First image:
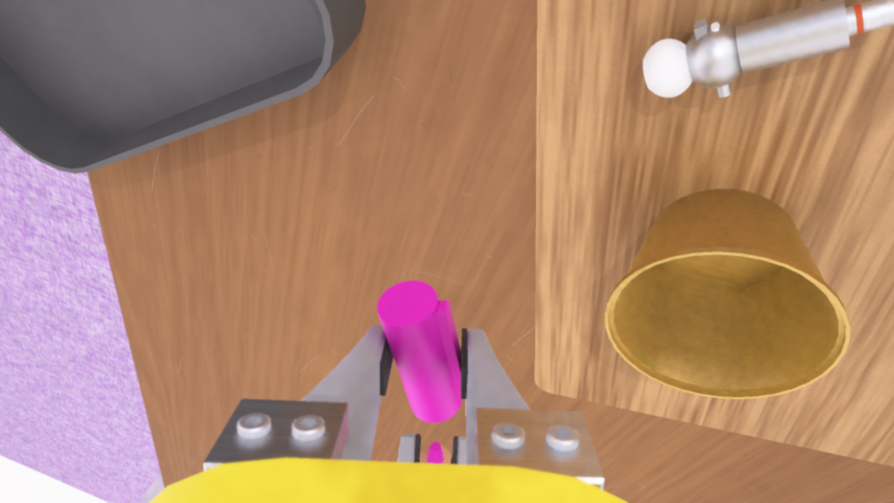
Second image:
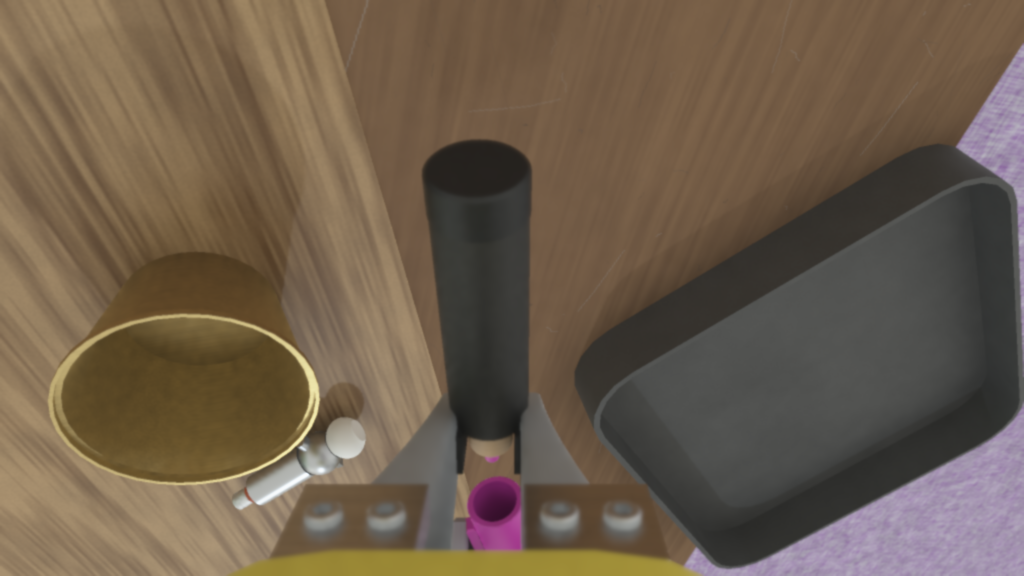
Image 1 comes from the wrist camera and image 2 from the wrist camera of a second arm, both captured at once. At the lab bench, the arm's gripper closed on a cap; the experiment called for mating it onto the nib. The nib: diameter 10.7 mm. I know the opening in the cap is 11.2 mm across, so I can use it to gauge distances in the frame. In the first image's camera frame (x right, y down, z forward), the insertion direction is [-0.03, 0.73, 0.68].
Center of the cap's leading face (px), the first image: [436, 400]
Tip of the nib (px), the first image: [435, 446]
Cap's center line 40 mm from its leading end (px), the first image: [407, 303]
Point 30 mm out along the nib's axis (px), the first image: [436, 387]
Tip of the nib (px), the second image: [491, 456]
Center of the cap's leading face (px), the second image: [494, 500]
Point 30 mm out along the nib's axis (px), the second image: [495, 522]
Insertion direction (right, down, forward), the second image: [-0.01, -0.73, -0.69]
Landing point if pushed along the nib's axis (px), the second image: [492, 450]
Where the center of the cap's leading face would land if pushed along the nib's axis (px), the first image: [435, 442]
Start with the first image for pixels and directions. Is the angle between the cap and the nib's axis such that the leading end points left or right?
Right
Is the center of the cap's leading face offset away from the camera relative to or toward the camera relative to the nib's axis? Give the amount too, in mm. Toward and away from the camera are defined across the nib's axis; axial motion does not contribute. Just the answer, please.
Away, 1.5 mm
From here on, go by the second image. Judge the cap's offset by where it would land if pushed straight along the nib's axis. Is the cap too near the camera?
No
